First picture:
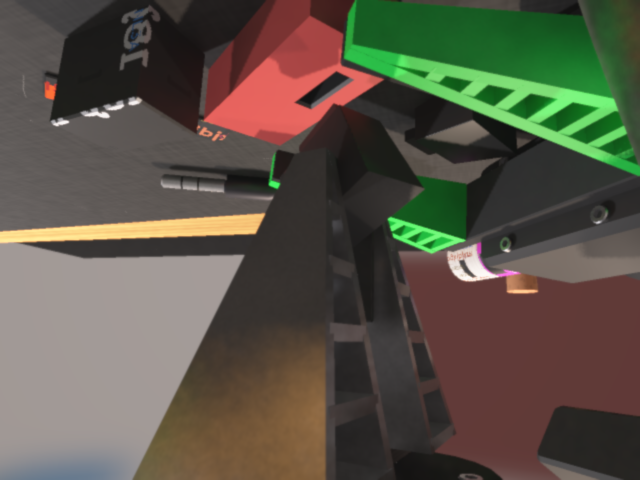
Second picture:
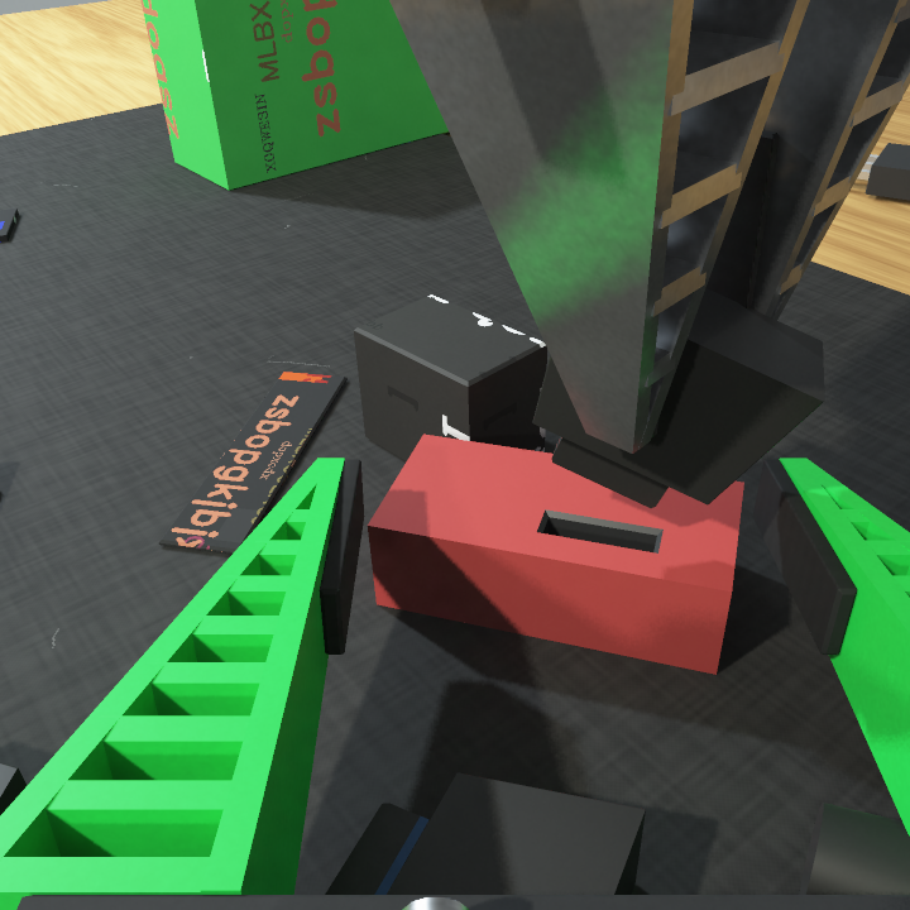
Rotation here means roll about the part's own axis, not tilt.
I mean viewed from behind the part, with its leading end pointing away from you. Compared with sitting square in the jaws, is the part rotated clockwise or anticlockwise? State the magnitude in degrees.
25.0° anticlockwise

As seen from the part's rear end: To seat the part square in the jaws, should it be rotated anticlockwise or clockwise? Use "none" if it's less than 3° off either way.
Clockwise

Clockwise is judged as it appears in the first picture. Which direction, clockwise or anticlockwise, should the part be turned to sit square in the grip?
Clockwise
